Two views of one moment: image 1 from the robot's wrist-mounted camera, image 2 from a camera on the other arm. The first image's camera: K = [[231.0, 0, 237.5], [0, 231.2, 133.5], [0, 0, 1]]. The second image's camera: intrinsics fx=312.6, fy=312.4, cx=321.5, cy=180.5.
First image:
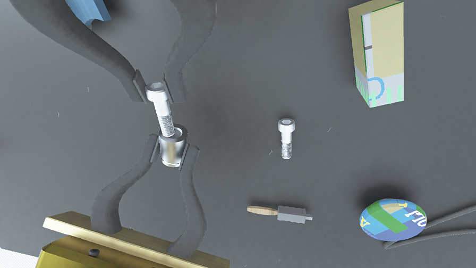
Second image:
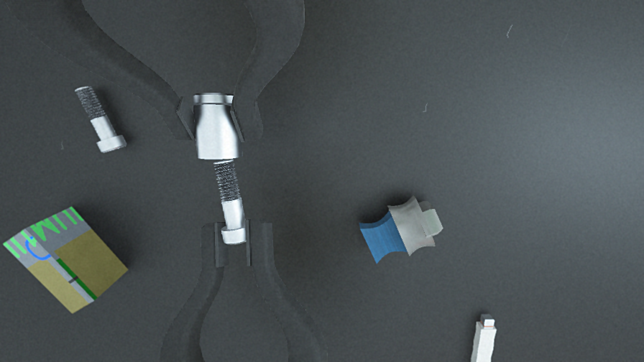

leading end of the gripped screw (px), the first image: (168,132)
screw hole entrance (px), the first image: (173,132)
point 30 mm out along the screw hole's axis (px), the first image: (172,92)
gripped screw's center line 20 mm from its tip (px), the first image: (162,105)
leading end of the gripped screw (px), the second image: (223,160)
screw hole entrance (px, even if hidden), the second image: (220,156)
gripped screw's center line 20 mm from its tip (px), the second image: (233,209)
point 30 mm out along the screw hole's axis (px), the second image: (224,227)
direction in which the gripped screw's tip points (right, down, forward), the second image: [-0.15, -0.98, -0.15]
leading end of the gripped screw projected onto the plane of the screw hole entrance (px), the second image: (223,157)
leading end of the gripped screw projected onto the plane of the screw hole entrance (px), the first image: (168,134)
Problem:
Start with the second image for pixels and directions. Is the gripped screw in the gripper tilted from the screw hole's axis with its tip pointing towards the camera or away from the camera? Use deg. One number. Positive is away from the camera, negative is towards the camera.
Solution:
+4
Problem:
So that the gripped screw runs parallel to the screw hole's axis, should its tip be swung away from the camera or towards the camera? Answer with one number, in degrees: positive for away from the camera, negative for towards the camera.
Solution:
-4
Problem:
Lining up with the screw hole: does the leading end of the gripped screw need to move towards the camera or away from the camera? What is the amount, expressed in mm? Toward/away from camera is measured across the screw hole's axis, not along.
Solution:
3.0 mm away
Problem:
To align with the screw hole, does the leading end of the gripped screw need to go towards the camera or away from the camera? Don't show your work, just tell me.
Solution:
away
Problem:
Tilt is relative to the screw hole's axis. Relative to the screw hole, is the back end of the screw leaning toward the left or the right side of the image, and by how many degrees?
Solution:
Toward the right side, 8 degrees
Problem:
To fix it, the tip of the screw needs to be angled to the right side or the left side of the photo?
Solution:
It needs to be angled to the right side.
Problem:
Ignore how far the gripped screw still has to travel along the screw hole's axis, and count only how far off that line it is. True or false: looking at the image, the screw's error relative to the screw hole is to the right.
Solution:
True
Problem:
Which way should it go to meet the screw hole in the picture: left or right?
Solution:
Left
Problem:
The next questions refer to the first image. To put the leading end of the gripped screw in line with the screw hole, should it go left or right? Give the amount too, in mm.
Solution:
2.9 mm right
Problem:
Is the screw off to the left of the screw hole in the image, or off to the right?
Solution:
It's off to the left.
